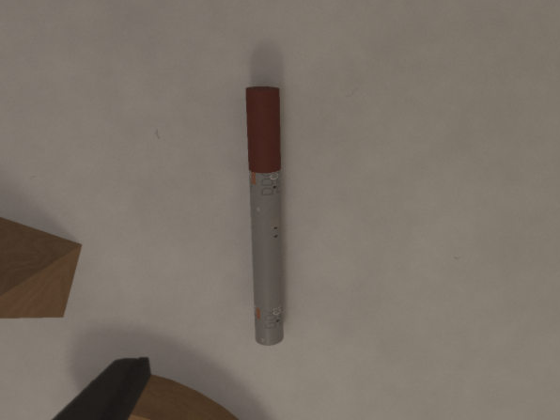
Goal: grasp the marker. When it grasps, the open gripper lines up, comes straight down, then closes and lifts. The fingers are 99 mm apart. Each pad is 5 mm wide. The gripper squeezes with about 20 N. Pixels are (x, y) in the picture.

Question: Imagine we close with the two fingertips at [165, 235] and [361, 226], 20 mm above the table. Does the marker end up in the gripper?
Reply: No.
